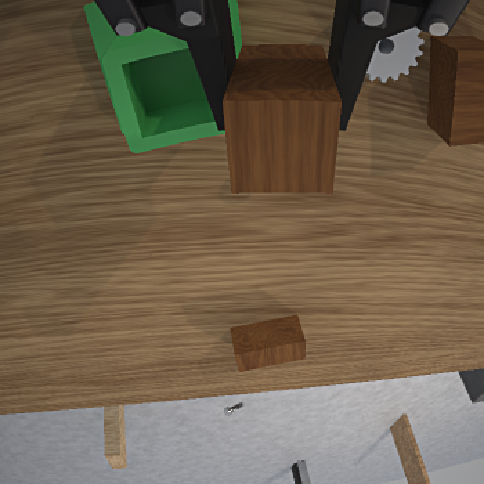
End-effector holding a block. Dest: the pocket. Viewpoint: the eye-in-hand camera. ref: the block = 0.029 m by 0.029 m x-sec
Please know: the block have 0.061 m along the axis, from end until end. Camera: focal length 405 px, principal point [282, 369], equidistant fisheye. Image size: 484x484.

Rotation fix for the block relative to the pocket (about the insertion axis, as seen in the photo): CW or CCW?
CCW
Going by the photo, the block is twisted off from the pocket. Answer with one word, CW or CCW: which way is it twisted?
CW
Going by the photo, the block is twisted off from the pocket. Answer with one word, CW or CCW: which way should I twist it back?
CCW
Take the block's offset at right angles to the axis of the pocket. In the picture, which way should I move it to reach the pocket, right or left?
left
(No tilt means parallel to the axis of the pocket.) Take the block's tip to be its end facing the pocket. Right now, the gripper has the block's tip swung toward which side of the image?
Right
